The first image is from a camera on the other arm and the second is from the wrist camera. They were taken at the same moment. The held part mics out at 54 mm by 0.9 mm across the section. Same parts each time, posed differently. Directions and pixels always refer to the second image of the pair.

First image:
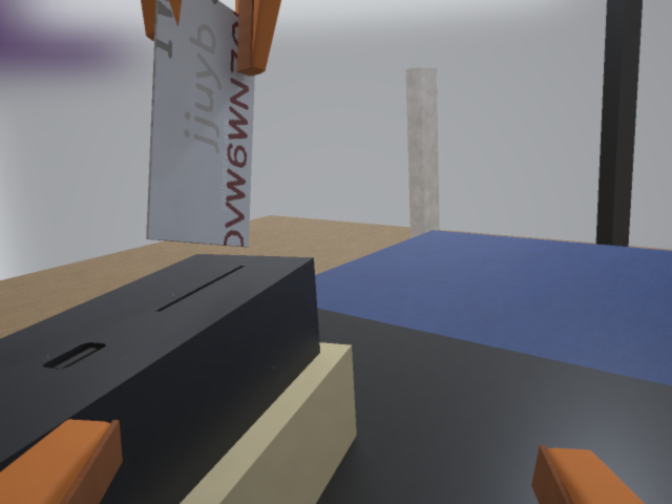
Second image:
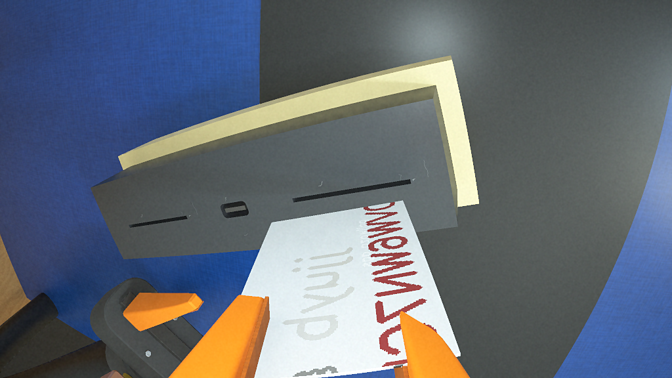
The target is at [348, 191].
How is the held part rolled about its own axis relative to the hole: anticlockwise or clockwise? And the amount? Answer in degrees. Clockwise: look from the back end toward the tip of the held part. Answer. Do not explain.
5° clockwise
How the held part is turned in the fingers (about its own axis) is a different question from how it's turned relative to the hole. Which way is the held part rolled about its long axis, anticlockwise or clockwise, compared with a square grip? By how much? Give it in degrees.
14° anticlockwise
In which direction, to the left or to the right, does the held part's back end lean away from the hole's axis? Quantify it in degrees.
15° right
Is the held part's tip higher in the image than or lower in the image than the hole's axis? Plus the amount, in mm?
3 mm lower
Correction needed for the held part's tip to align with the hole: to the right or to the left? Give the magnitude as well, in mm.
1 mm right
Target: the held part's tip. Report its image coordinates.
[336, 212]
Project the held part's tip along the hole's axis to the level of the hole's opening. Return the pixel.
[346, 196]
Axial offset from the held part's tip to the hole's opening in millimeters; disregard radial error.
16 mm

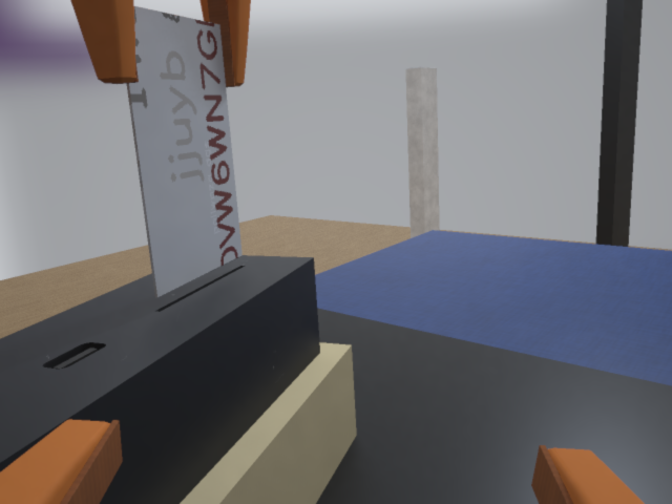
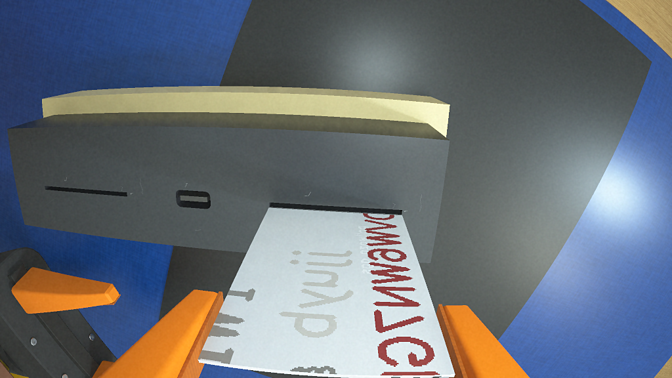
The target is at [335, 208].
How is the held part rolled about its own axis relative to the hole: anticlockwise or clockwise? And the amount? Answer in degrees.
0°
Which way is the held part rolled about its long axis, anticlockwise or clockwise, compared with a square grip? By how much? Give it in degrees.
0°
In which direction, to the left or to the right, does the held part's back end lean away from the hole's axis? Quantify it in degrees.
0°
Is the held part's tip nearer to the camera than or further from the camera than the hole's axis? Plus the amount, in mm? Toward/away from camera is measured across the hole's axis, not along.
0 mm
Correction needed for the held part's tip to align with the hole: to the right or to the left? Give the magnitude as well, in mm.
0 mm
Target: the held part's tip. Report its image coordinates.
[335, 212]
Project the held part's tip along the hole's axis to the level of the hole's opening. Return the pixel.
[335, 208]
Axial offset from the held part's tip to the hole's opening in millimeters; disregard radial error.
4 mm

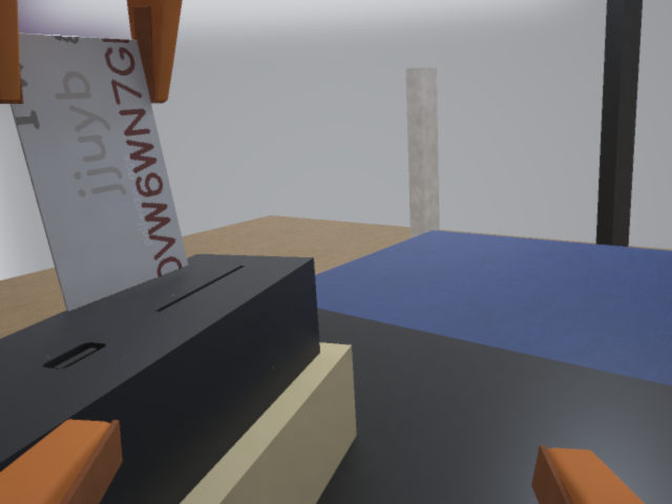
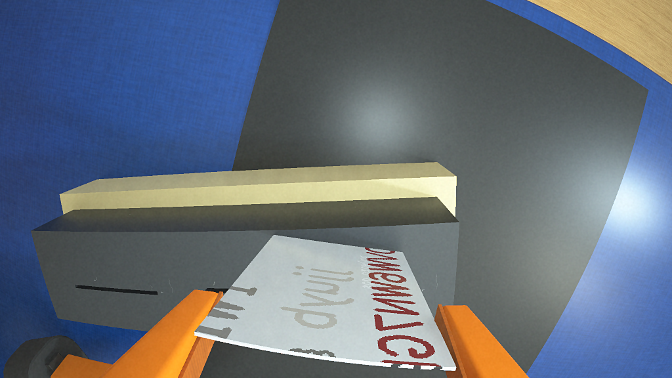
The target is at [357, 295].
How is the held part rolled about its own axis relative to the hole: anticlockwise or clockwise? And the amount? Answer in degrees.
10° clockwise
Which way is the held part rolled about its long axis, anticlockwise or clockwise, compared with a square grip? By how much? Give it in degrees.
4° clockwise
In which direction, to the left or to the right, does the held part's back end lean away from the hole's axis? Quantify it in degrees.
0°
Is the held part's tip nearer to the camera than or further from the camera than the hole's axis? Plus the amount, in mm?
24 mm nearer
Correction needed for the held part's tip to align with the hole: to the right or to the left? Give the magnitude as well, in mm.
8 mm right
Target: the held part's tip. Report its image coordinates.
[338, 244]
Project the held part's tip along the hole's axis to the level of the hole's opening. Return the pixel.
[338, 244]
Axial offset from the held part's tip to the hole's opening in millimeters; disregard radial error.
1 mm

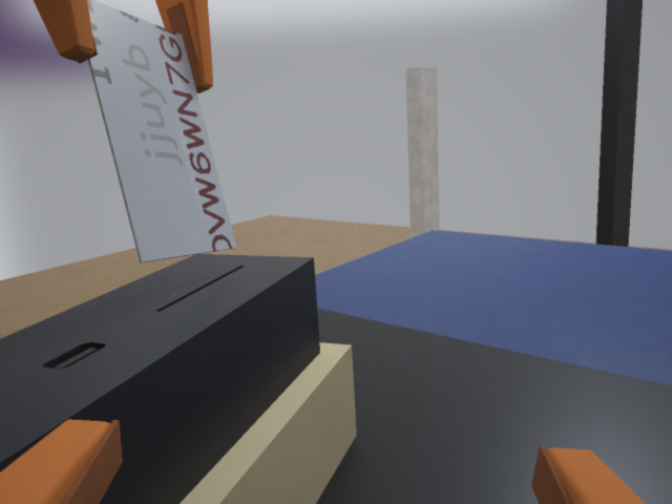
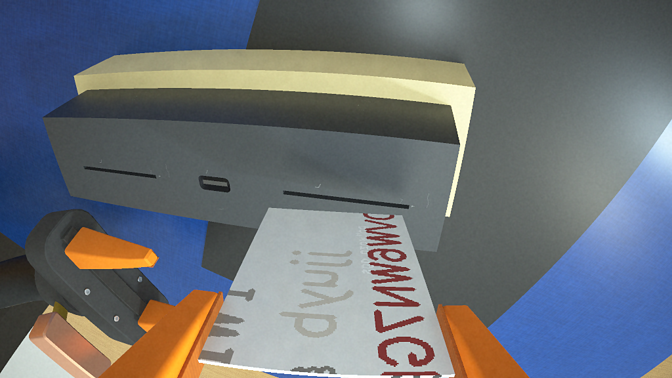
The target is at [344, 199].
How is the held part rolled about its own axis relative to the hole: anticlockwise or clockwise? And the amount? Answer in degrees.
1° clockwise
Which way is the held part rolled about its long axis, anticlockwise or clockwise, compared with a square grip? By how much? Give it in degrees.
0°
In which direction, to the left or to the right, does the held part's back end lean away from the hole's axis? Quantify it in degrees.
5° right
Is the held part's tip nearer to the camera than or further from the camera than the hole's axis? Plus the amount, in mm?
1 mm nearer
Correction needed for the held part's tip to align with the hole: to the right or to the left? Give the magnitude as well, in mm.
2 mm right
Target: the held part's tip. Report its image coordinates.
[335, 212]
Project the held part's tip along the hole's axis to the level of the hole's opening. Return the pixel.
[340, 195]
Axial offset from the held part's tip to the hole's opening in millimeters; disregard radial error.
12 mm

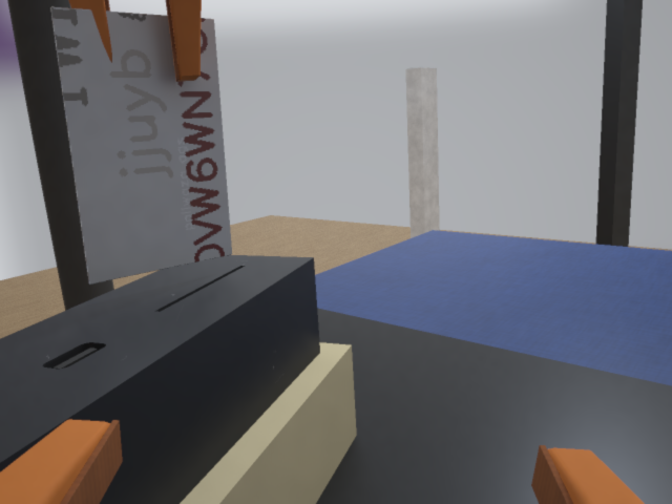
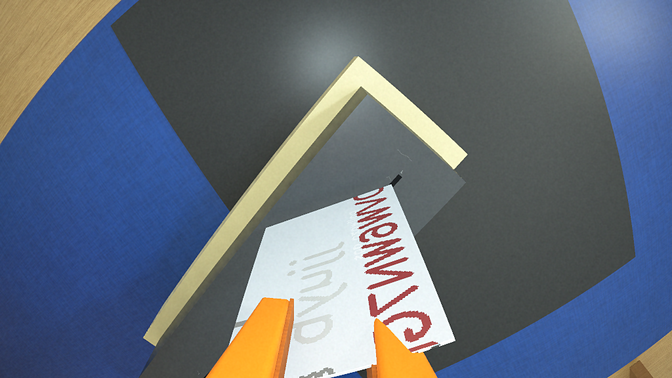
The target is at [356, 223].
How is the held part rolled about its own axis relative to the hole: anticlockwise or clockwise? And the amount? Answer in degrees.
30° clockwise
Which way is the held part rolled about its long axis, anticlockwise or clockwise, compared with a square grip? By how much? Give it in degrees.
24° anticlockwise
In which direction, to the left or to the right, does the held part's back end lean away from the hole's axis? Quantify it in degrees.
1° right
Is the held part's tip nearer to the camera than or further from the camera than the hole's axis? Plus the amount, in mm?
10 mm nearer
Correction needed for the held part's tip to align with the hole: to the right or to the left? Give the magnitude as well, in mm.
12 mm right
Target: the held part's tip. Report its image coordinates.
[327, 207]
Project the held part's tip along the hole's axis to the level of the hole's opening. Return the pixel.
[327, 202]
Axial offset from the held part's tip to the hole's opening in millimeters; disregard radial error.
6 mm
